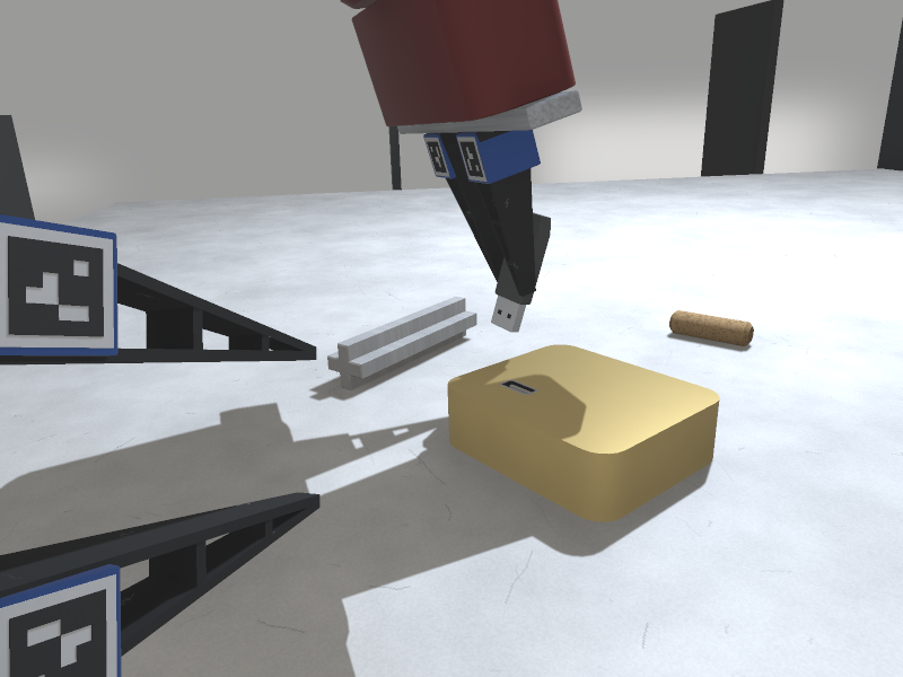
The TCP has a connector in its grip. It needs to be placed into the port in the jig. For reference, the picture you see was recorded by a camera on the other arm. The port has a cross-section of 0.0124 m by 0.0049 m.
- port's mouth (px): (518, 387)
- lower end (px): (504, 327)
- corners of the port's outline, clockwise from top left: (501, 384), (511, 380), (536, 390), (526, 394)
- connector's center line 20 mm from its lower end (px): (517, 279)
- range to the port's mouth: 24.0 cm
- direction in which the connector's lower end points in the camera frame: [-0.24, 0.94, 0.25]
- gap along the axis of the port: 9.3 mm
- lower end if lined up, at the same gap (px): (518, 362)
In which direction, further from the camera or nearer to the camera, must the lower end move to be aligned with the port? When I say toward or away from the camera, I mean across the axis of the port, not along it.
nearer
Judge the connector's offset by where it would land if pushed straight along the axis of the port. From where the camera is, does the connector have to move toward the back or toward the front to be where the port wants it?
front
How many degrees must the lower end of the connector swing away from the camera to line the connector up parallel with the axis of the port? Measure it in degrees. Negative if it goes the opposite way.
5.2
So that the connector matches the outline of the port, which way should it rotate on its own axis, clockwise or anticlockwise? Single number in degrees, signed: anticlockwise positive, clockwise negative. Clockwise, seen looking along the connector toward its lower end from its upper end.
-2.6
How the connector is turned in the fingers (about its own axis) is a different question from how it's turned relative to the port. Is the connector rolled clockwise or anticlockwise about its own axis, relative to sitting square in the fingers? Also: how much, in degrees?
21.5 degrees anticlockwise
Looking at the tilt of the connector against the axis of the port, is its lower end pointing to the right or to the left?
left
